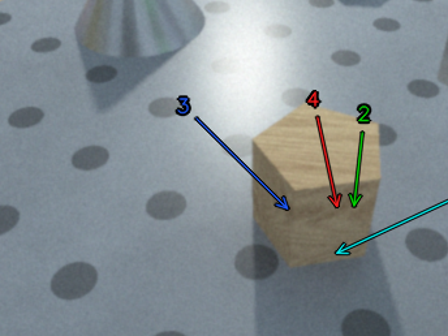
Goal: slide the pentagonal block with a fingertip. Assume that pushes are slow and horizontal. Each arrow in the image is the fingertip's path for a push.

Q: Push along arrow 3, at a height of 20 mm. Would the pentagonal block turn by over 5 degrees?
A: Yes.
